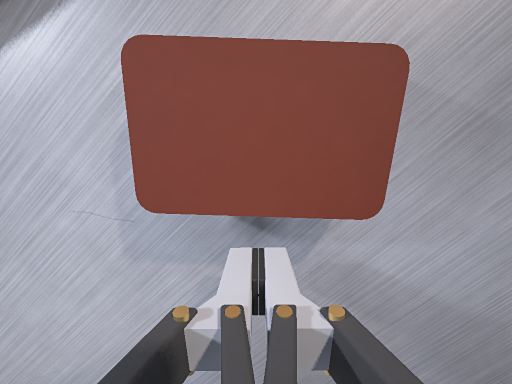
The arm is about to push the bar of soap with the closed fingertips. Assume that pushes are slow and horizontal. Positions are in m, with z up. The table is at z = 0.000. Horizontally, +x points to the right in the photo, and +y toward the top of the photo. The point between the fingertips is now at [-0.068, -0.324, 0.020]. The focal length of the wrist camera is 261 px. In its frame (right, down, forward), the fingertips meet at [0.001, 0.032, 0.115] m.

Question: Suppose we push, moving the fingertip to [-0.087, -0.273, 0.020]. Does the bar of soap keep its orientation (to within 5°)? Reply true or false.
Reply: false

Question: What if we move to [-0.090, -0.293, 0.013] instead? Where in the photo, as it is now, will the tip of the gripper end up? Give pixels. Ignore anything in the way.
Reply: [206, 192]
